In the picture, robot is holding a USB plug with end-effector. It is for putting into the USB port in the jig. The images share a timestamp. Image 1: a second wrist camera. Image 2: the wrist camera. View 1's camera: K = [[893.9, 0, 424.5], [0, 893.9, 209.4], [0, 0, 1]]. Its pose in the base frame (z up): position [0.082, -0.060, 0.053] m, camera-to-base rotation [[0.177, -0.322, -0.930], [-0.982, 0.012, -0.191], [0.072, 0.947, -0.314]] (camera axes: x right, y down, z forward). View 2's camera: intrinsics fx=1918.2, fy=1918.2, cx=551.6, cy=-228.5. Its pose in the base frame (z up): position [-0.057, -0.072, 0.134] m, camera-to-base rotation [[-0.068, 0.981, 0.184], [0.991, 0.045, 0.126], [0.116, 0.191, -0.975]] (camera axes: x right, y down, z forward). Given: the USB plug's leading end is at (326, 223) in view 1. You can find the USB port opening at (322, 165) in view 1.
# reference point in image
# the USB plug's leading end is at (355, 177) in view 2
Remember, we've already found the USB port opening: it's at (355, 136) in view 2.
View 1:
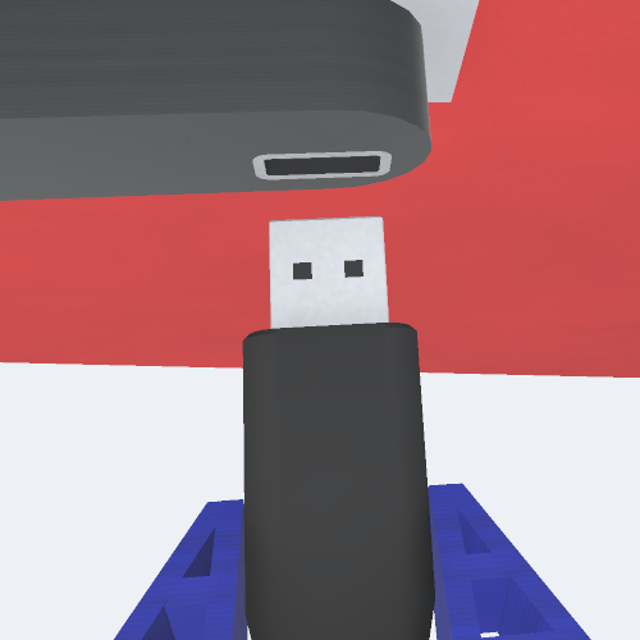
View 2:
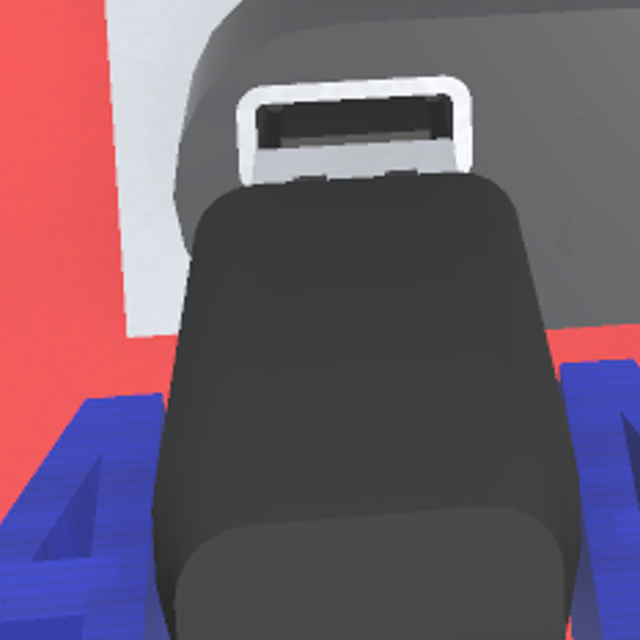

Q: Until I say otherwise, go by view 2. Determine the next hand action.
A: It's lined up and straight, so guide it straight in.

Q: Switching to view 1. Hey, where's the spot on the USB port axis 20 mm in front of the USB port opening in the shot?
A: (330, 345)

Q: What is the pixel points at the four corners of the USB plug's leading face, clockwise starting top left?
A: (268, 219), (382, 215), (380, 227), (271, 232)

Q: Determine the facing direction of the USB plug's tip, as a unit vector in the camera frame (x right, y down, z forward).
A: [-0.07, -0.95, 0.30]

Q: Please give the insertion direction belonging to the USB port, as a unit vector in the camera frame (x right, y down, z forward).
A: [-0.07, -0.95, 0.31]

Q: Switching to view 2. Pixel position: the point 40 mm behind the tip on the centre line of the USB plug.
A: (370, 561)

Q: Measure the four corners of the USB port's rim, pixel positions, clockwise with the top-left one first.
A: (254, 104), (452, 92), (454, 167), (258, 179)

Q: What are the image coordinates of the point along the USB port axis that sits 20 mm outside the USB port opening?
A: (361, 274)

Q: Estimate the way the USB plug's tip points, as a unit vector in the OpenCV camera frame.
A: [-0.12, -0.18, 0.98]

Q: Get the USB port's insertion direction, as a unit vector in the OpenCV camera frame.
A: [-0.12, -0.19, 0.97]

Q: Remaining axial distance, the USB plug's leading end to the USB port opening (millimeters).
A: 6.7 mm

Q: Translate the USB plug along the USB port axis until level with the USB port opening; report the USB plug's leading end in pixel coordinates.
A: (353, 136)

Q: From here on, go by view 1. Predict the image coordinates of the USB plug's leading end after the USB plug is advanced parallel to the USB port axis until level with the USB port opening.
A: (324, 165)

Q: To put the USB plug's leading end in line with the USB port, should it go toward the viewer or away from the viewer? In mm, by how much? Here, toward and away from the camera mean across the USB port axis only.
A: 0.0 mm

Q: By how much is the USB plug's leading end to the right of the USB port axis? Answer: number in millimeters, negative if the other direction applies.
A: 0.1
